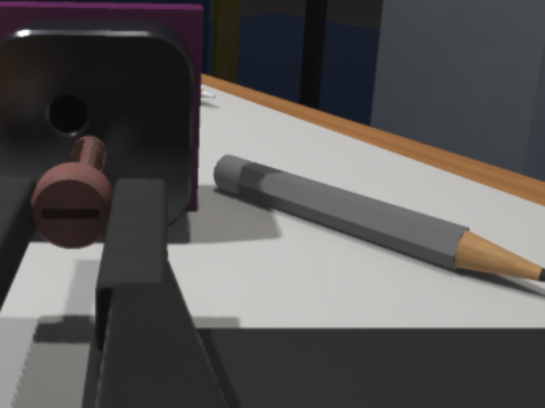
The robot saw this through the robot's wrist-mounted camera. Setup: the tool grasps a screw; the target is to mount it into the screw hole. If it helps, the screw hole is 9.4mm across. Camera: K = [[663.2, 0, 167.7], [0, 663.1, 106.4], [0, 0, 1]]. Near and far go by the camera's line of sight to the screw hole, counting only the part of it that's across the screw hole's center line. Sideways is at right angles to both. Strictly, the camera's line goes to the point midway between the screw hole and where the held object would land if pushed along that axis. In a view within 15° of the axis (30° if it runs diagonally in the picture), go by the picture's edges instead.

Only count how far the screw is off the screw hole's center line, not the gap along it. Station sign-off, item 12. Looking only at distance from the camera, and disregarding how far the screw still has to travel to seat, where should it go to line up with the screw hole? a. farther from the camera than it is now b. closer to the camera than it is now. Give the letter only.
b

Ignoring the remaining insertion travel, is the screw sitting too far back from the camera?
Yes.

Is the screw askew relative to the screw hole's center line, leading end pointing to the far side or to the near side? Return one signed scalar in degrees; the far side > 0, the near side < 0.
-1

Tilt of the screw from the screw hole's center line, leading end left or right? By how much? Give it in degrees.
0°

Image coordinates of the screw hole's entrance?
x=67, y=115

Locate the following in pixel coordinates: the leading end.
x=89, y=151

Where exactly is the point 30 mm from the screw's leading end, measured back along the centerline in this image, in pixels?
x=71, y=210

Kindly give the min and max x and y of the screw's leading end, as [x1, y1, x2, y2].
[72, 135, 106, 167]

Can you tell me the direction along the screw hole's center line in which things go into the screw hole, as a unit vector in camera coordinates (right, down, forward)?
[-0.01, -0.27, 0.96]

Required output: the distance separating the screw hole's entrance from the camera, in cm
15.9 cm

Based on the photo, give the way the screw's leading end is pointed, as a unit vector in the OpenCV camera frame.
[-0.01, -0.29, 0.96]

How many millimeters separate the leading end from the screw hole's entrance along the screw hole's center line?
9 mm

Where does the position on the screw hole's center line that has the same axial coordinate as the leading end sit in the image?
x=62, y=125

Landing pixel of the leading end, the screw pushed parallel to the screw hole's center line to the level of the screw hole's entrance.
x=93, y=139
